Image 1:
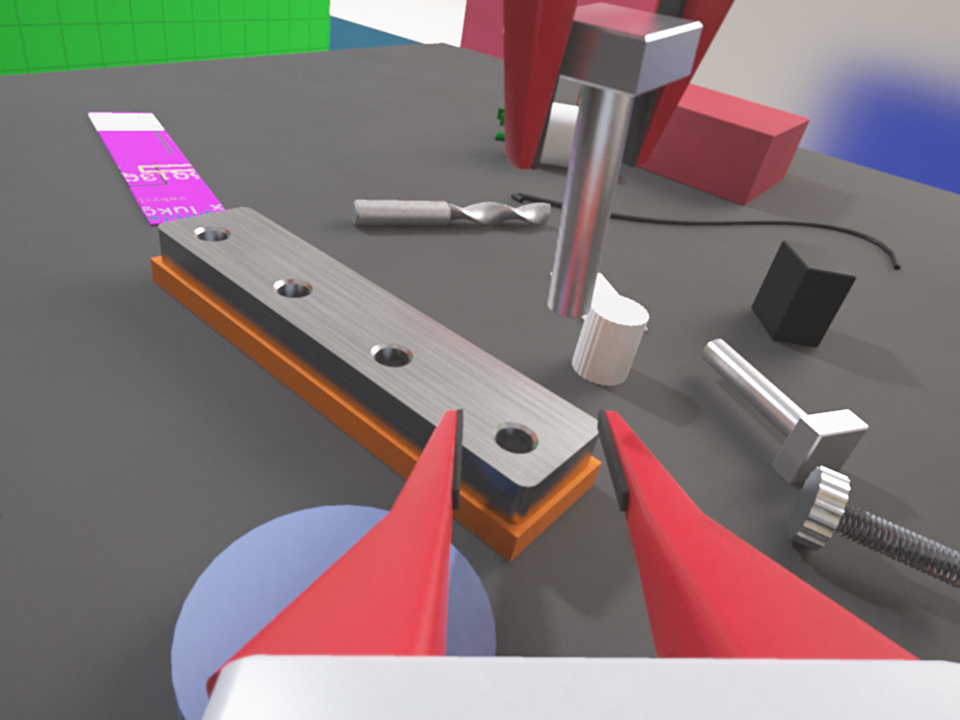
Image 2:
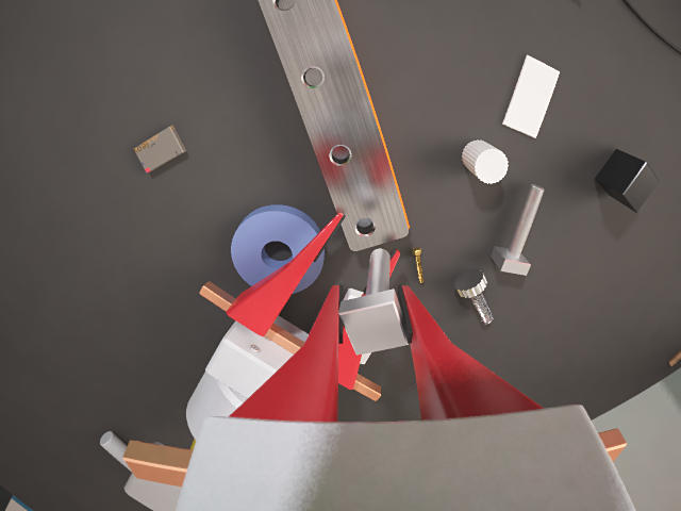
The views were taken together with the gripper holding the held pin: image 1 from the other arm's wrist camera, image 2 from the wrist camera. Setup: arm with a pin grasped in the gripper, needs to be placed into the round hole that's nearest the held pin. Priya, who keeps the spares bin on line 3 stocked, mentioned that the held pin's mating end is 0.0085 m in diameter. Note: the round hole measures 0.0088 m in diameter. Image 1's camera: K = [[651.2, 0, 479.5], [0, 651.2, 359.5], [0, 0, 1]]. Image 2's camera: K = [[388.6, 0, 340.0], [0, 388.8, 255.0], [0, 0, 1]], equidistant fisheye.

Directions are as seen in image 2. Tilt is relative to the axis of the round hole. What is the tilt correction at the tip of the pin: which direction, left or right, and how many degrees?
Left, 7°

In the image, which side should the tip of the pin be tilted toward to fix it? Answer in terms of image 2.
Left

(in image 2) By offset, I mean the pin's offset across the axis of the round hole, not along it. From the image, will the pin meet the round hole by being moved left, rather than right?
Yes
